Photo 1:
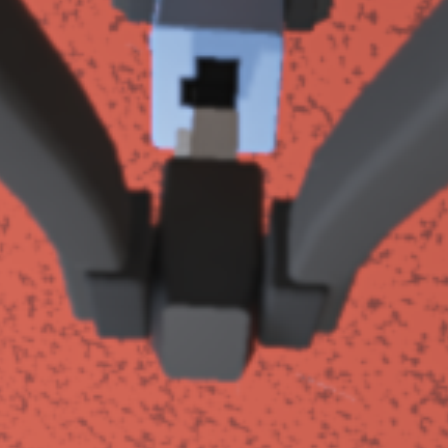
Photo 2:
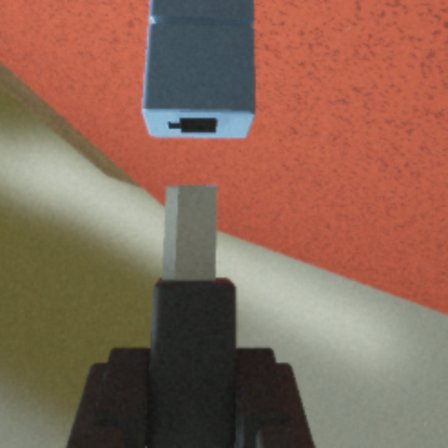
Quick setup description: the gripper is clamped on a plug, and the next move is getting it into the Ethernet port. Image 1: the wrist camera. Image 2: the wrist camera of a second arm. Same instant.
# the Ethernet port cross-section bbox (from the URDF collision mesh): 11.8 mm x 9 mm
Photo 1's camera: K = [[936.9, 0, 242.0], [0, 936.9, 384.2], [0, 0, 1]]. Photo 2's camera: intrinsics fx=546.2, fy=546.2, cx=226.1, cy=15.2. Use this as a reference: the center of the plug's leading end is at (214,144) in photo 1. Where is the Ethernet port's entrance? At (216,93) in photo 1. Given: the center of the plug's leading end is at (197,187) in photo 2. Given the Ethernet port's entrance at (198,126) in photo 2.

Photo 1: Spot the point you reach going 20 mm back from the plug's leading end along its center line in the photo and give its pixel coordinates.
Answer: (209,230)

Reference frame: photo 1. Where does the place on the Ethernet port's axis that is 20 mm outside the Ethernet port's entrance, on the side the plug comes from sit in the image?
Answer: (212,165)

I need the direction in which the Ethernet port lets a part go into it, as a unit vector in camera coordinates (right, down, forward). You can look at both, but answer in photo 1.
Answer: [0.01, -0.71, 0.70]

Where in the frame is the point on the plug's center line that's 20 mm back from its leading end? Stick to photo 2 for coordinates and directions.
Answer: (193,313)

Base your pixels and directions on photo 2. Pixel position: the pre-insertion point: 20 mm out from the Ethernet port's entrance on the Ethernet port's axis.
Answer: (195,242)

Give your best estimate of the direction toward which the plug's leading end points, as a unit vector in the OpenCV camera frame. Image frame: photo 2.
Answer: [0.01, -0.92, 0.38]

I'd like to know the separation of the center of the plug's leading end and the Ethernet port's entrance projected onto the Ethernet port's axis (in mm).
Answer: 11 mm

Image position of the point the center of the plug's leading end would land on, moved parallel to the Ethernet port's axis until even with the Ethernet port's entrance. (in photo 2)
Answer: (199,128)

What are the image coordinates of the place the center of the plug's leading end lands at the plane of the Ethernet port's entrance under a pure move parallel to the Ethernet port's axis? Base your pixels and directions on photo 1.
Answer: (216,107)

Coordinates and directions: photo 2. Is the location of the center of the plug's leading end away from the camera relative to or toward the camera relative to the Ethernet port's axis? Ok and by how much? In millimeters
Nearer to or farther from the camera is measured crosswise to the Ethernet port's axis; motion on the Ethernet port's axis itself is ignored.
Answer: away, 2 mm

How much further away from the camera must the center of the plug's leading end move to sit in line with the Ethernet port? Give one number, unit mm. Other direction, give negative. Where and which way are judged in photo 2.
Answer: -2

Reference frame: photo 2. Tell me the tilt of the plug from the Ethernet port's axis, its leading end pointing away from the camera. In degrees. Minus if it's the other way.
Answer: -2

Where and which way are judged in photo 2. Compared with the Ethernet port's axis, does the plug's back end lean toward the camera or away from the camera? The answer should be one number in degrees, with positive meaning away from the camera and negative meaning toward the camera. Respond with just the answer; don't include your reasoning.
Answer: 2

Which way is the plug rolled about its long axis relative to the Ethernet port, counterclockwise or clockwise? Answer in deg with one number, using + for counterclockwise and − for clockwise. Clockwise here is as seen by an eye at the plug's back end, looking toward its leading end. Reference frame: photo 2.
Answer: -1

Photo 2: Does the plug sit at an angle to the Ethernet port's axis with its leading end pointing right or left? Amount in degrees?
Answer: 0 degrees
